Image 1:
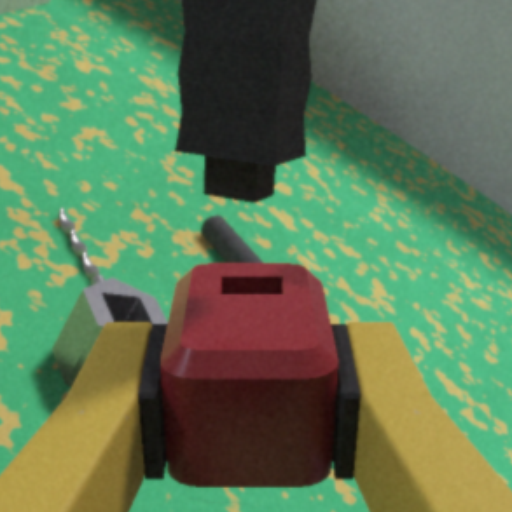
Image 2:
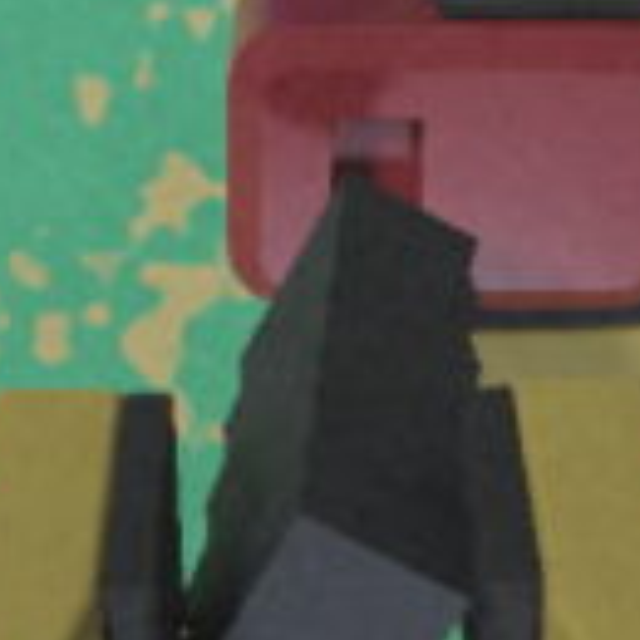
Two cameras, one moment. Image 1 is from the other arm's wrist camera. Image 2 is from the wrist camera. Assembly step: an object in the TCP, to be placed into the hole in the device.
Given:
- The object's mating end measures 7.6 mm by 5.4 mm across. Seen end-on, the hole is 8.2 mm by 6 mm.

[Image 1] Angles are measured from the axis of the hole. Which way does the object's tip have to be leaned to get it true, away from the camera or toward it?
Away
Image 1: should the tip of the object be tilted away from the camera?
yes
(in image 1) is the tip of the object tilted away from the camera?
no
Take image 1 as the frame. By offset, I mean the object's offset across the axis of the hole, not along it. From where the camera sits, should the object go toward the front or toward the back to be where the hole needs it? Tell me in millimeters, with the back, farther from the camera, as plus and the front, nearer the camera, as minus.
-1.4 mm
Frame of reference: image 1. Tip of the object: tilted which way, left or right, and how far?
3° to the left
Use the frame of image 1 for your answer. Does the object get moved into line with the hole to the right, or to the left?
right
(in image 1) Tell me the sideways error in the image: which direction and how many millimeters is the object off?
Left, 1.7 mm
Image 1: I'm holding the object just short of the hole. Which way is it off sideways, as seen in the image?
Left.
